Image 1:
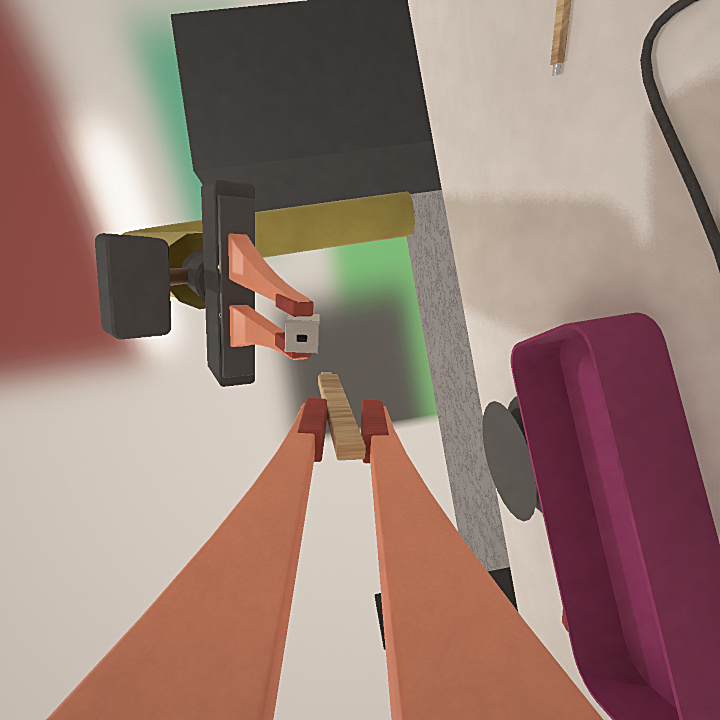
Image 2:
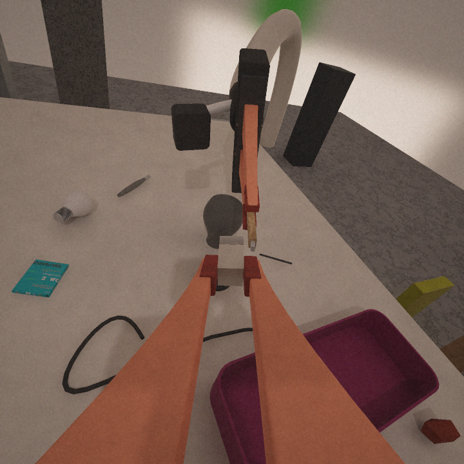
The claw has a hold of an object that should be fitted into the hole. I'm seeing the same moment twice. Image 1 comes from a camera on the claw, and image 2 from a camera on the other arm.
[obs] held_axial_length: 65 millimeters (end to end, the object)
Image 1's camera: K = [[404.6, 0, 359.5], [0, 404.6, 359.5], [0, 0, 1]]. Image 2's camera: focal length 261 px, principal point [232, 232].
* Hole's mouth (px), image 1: [301, 338]
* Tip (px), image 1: [326, 374]
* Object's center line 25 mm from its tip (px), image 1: [333, 397]
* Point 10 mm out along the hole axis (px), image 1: [300, 344]
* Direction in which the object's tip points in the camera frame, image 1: [-0.19, -0.30, 0.93]
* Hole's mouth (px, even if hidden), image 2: [231, 244]
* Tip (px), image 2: [252, 249]
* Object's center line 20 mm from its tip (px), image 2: [251, 230]
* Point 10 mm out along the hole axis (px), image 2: [231, 233]
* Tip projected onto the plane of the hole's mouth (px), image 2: [253, 258]
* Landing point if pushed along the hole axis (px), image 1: [326, 369]

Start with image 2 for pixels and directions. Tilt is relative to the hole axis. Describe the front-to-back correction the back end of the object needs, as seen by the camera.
Leaning toward the camera

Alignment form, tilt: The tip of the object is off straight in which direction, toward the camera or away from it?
The tip is off straight by 6° toward the camera.

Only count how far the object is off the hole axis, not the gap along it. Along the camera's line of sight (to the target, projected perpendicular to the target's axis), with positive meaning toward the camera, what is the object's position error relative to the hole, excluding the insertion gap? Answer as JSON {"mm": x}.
{"mm": -12.3}

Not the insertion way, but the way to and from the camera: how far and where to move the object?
12.3 mm closer to the camera

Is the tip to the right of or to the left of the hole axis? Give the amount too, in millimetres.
13.2 mm right

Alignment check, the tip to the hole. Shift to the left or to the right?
Left

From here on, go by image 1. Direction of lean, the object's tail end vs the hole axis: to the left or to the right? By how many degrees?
6° right

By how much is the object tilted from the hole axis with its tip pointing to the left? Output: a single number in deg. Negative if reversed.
6
